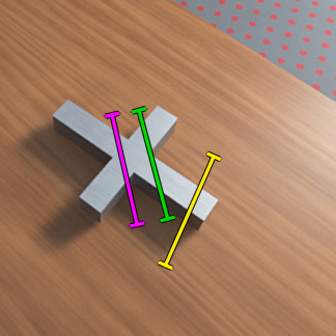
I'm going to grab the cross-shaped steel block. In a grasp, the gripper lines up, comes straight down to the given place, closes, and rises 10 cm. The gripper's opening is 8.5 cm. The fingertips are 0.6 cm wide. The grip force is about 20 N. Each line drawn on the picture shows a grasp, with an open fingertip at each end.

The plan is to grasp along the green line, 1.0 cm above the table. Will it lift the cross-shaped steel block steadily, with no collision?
No
